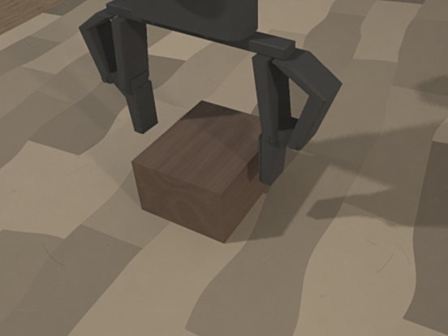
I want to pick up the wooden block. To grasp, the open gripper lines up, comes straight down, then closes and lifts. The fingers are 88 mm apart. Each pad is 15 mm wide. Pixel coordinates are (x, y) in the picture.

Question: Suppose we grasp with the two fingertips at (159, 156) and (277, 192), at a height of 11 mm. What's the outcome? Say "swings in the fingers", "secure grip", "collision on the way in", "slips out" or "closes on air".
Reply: secure grip
